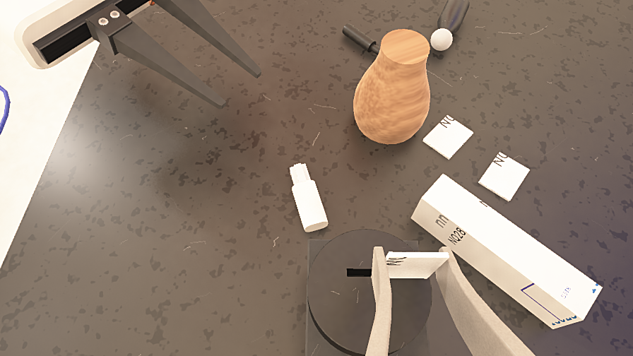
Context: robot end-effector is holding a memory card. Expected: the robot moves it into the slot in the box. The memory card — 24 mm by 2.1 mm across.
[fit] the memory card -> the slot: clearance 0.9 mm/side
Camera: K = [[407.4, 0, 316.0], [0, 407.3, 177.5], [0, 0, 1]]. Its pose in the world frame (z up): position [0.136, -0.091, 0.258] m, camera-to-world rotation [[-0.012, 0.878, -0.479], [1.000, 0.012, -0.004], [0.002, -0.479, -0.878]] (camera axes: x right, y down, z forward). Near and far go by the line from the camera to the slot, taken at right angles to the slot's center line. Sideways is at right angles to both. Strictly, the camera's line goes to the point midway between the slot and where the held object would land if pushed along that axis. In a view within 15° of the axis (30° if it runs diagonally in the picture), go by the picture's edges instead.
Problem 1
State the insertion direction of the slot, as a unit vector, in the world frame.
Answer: [0.00, 0.00, -1.00]
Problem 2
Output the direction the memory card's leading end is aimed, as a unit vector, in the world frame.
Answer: [0.00, -0.04, -1.00]
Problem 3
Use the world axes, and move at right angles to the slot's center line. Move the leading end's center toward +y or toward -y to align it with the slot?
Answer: -y
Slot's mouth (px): (374, 272)
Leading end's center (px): (401, 276)
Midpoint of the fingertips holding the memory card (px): (408, 260)
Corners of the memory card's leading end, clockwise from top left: (375, 273), (426, 274), (426, 278), (375, 278)
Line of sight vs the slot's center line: 17.4 degrees
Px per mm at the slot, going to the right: 2.2
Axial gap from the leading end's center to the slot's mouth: 0.6 mm
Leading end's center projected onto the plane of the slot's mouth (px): (401, 276)
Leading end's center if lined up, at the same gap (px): (374, 272)
